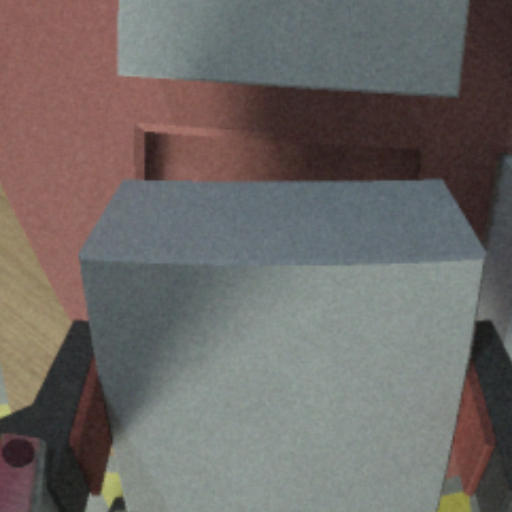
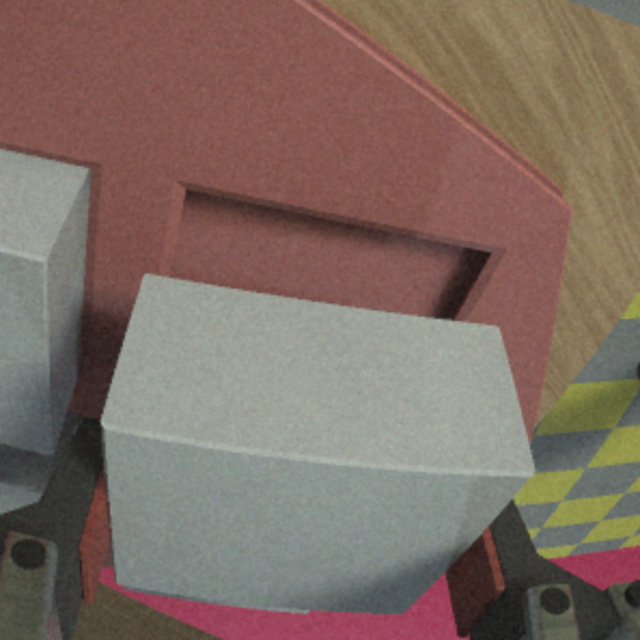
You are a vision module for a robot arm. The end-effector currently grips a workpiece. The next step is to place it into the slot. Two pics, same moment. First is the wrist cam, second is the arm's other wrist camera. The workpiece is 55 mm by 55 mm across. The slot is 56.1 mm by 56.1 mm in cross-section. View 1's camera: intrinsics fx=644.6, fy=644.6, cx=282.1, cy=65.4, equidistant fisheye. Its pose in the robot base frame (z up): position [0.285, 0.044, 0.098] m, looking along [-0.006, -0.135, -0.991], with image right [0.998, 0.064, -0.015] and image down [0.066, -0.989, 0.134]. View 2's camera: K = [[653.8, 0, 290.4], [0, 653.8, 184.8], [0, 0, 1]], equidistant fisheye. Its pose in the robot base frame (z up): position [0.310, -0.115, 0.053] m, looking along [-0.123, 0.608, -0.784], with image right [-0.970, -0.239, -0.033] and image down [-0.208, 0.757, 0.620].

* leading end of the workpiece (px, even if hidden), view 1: [282, 314]
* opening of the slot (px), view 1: [275, 266]
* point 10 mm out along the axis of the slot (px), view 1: [273, 291]
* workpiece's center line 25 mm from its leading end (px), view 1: [282, 402]
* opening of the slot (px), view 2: [305, 335]
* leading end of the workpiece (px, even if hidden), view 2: [294, 409]
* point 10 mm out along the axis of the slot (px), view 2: [305, 373]
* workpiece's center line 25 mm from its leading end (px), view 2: [289, 534]
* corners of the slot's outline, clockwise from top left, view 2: [184, 192], [493, 255], [389, 431], [150, 392]
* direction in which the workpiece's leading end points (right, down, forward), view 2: [0.03, -0.56, 0.83]
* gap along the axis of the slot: 18 mm
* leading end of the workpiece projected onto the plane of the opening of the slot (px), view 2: [295, 334]
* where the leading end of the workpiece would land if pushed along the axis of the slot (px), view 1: [284, 266]
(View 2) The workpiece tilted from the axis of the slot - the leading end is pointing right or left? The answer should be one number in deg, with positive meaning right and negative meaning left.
+1
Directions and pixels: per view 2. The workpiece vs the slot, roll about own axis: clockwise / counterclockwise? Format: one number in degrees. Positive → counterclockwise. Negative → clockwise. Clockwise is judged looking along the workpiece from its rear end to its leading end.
+4
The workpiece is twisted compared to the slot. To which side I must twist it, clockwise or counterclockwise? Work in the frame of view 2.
Clockwise
